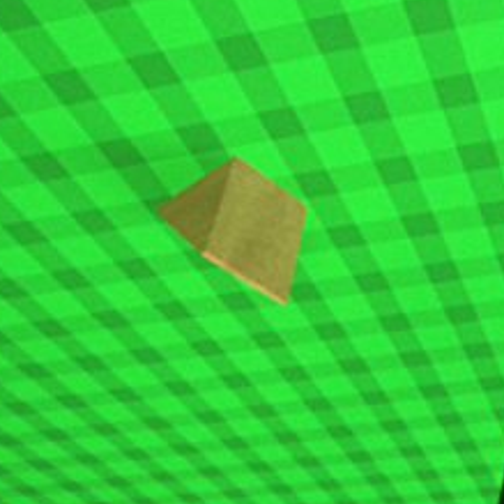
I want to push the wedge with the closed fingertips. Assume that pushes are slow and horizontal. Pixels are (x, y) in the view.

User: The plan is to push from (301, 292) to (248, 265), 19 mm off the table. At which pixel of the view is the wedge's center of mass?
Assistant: (235, 230)

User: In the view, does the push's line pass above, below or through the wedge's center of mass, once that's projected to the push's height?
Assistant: Below it

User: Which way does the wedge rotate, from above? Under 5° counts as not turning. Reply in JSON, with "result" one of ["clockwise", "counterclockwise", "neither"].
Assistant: {"result": "clockwise"}
